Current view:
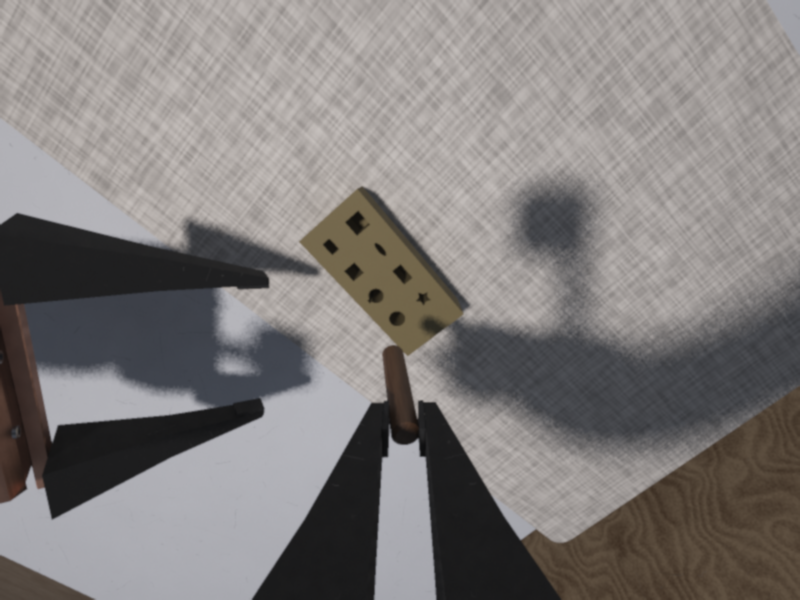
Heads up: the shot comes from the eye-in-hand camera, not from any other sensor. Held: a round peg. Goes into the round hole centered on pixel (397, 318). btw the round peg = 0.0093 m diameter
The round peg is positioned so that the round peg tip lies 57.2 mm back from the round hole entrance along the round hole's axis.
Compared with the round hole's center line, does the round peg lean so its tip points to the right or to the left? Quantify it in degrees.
left, 6.1 degrees
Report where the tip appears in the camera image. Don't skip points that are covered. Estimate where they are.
(392, 352)
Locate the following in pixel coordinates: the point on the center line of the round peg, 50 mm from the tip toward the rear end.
(405, 435)
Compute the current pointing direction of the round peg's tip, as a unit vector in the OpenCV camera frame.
[-0.11, -0.38, 0.92]
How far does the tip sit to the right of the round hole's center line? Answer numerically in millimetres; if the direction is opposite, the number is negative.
-1.7
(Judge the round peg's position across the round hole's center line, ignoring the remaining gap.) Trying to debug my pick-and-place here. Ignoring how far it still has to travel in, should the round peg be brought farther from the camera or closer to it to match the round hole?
Farther
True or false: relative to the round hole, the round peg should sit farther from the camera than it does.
True
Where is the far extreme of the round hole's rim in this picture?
(396, 326)
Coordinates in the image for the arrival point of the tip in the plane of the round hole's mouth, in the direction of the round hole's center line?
(394, 305)
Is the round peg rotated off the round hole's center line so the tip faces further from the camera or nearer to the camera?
nearer
